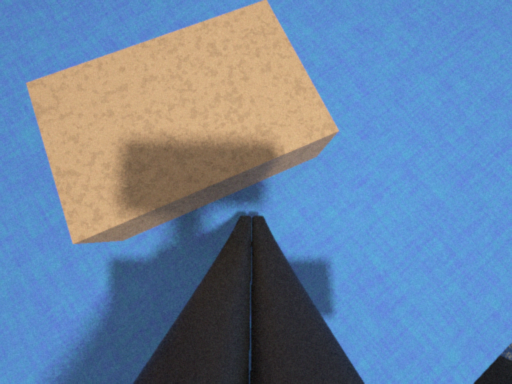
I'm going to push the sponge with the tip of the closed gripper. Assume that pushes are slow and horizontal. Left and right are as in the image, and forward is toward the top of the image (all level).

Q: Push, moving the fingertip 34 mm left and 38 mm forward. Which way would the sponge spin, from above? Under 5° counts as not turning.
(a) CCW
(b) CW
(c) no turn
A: b

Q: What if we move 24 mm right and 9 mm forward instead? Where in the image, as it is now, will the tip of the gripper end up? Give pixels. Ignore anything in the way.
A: (302, 210)

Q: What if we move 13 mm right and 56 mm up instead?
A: (315, 223)

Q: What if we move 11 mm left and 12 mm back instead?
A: (227, 255)

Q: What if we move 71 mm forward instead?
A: (252, 92)
